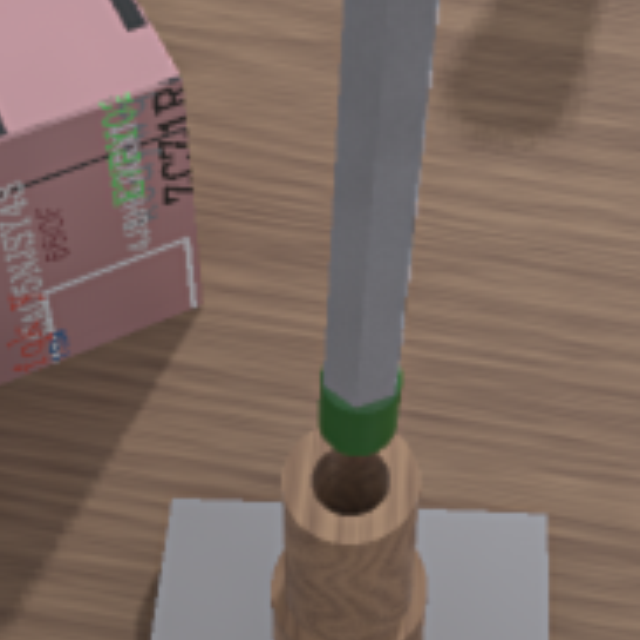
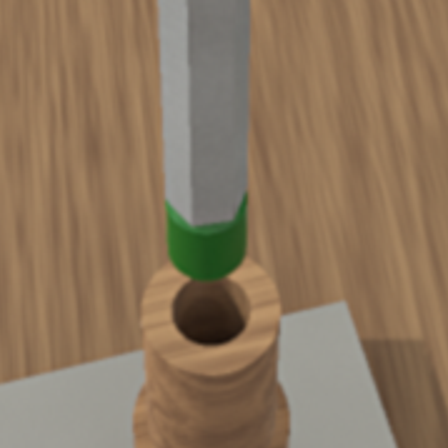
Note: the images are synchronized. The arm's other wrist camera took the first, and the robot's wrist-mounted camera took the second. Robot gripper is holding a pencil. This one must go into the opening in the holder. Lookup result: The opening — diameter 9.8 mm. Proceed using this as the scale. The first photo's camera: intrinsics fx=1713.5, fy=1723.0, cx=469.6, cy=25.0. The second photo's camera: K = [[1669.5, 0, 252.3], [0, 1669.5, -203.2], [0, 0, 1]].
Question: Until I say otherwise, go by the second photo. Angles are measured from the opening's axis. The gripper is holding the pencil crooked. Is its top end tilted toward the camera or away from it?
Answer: away
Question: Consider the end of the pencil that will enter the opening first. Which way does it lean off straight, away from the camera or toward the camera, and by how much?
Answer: Toward the camera, 2°
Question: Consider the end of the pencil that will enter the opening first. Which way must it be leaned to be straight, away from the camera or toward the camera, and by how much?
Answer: Away from the camera, 2°
